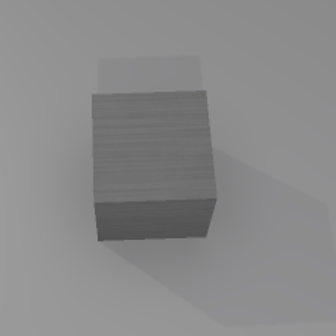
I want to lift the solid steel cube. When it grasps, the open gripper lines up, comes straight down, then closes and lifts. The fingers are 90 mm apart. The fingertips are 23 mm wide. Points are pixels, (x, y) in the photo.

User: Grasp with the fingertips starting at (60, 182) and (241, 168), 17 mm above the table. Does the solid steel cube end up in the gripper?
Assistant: Yes.
